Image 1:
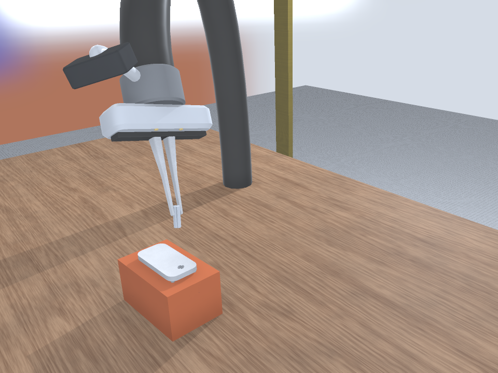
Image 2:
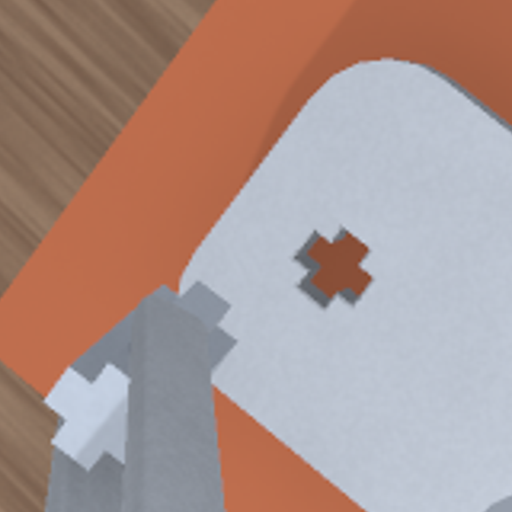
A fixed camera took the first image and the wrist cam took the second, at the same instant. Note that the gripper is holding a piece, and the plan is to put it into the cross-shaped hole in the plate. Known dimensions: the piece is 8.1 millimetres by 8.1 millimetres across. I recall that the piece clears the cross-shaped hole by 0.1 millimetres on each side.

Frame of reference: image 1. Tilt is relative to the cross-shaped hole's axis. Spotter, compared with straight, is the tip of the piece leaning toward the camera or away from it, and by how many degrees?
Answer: Toward the camera, 8°

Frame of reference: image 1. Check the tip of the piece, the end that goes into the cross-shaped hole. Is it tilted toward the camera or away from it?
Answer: Toward the camera

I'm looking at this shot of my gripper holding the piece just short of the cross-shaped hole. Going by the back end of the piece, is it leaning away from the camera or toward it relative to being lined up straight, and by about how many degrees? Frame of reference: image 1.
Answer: Away from the camera, 8°

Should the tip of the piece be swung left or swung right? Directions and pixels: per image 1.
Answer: It should be swung right.

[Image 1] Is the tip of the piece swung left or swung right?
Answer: It's swung left.

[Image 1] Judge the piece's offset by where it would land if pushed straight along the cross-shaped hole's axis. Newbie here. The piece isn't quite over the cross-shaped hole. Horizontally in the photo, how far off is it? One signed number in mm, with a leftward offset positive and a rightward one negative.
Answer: -1 mm

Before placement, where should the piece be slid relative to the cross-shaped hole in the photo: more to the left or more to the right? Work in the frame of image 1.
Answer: It should be slid more to the left.

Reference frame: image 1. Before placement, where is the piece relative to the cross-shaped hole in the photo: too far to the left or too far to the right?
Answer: It's too far to the right.
